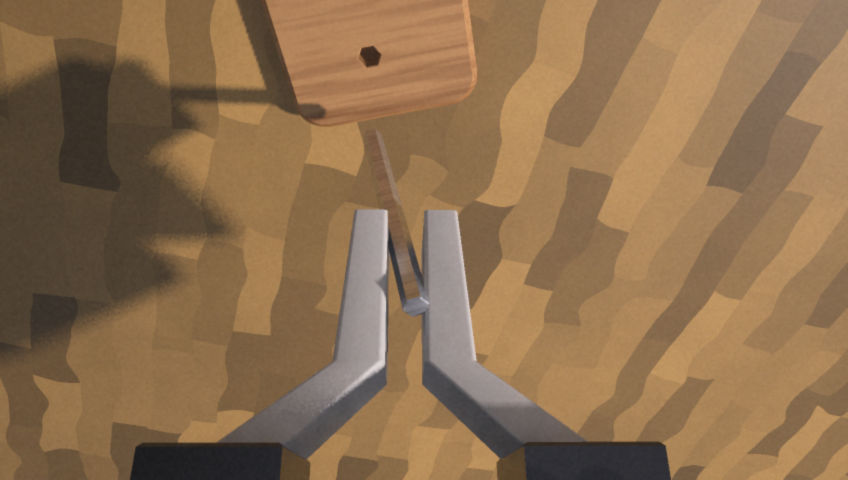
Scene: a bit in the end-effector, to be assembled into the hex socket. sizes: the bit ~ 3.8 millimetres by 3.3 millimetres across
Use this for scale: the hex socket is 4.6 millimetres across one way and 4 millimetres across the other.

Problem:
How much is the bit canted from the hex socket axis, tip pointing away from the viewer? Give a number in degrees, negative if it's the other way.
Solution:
0
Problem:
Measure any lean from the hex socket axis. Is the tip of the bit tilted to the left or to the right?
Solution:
The tip is tilted to the left.
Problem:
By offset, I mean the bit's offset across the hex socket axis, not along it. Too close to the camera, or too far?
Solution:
Too far.
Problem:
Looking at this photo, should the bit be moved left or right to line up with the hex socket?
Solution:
It should be moved left.
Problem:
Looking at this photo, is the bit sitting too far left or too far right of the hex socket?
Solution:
It's sitting too far right.
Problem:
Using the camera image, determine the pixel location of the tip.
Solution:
(372,136)
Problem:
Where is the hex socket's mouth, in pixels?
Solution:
(369,57)
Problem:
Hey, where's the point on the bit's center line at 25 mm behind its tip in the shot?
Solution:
(389,204)
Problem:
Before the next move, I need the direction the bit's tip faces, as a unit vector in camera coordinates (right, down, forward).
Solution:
[-0.18, -0.59, 0.79]
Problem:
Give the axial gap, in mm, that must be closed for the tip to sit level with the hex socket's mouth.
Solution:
11 mm
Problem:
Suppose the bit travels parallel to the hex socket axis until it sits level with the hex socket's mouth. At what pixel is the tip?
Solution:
(373,114)
